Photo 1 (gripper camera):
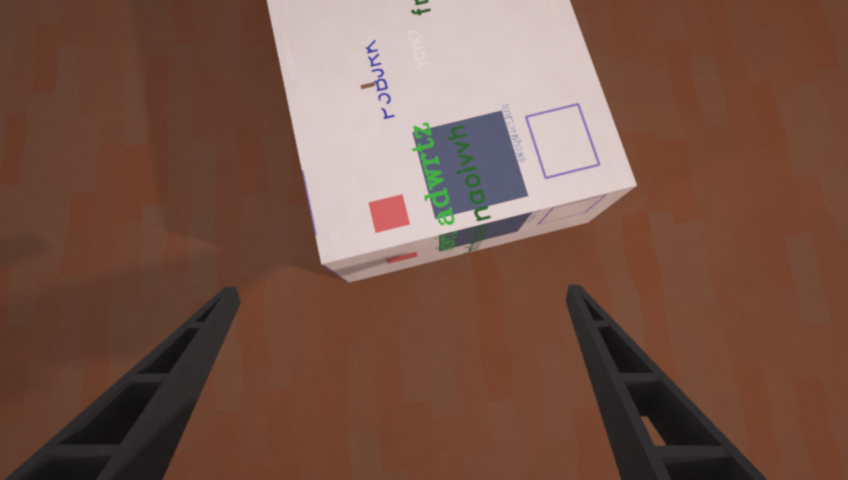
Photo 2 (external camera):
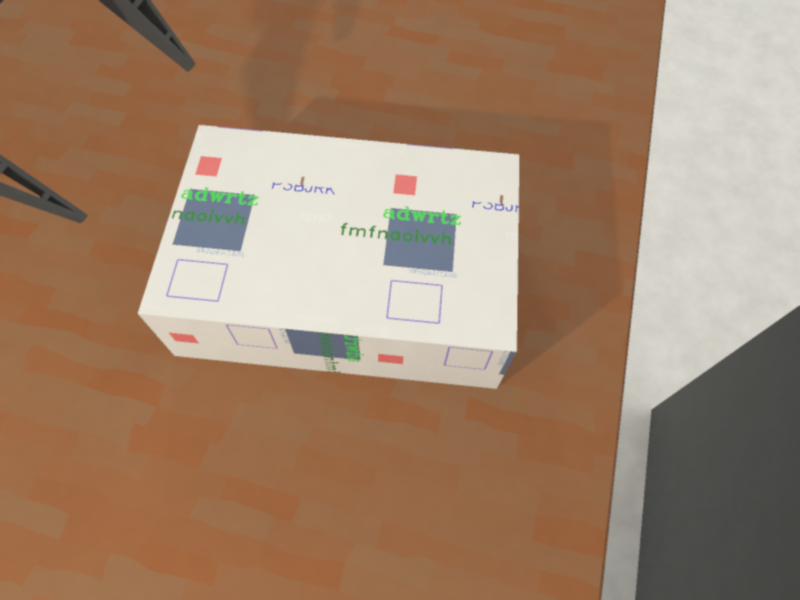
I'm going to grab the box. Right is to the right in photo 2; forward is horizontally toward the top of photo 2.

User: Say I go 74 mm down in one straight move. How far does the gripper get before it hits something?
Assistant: About 66 mm
